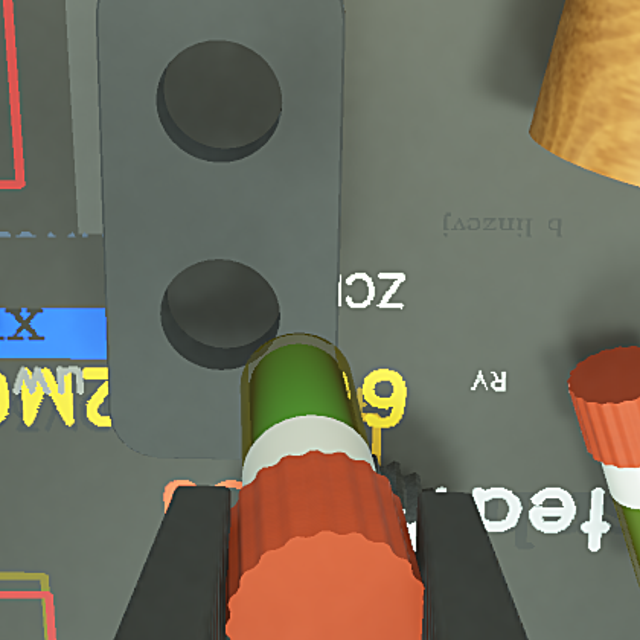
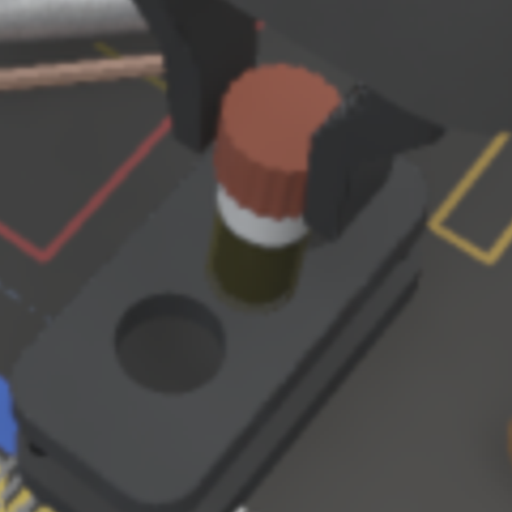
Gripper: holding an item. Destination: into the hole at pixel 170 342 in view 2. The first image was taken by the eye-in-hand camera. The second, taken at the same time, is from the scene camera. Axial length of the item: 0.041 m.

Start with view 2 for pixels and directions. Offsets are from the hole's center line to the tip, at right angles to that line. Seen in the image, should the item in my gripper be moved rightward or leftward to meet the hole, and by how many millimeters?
Leftward, 12 mm
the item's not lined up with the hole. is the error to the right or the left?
to the right
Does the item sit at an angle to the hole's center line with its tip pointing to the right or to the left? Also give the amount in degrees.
left, 5°
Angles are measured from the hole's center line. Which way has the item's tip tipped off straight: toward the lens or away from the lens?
Away from the lens, by 2°.
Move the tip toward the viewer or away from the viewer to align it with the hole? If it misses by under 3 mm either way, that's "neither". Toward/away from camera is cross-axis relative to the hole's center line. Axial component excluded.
away
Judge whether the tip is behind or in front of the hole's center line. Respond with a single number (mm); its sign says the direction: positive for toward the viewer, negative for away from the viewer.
4
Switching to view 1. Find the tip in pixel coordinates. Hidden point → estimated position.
[296, 381]
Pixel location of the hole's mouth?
[220, 315]
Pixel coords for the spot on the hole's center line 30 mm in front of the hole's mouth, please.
[194, 427]
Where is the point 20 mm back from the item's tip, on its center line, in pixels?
[308, 475]
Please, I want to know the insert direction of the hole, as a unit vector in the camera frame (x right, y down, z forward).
[0.01, -0.23, 0.97]
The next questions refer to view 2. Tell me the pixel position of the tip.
[251, 275]
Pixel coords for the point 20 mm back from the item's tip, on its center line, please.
[267, 201]
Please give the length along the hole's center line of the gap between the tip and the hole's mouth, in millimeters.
26 mm
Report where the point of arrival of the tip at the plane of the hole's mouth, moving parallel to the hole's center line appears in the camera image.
[247, 368]
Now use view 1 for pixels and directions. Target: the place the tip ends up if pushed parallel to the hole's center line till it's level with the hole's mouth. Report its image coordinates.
[301, 291]
